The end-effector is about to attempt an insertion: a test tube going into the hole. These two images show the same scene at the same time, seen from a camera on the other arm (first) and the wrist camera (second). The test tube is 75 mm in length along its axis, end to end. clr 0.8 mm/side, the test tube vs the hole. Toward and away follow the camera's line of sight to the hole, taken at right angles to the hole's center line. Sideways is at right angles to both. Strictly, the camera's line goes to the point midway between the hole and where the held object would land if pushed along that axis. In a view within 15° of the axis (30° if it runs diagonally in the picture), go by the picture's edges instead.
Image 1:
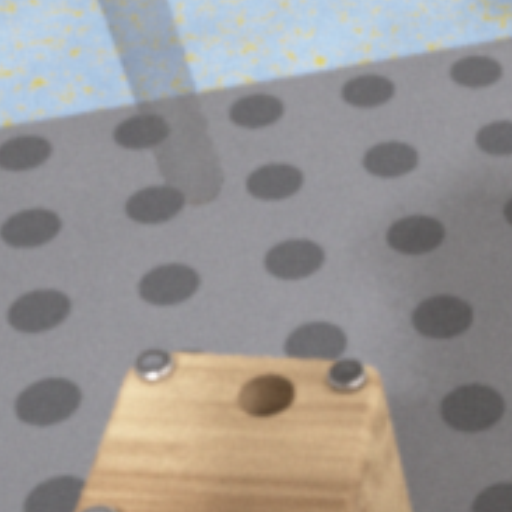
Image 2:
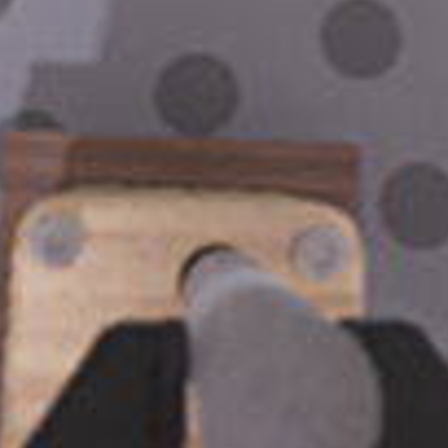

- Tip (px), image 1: (201, 198)
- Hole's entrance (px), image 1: (266, 395)
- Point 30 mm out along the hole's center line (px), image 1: (220, 259)
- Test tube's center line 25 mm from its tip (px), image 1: (148, 42)
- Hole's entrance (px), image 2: (215, 284)
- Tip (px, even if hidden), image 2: (224, 291)
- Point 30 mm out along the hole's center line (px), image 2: (229, 310)
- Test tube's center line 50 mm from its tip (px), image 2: (255, 347)
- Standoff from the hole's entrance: 39 mm
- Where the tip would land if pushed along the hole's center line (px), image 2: (208, 261)
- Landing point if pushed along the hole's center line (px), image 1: (263, 383)
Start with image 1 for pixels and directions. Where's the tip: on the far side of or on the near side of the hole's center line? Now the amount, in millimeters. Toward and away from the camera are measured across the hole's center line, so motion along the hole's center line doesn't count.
Far side, 3 mm
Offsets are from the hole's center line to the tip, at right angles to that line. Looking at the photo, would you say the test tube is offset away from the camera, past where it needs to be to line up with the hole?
Yes
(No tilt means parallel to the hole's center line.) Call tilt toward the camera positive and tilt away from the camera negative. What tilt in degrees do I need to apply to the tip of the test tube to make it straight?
-2°
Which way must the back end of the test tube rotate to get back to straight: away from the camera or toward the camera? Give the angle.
Toward the camera, 2°
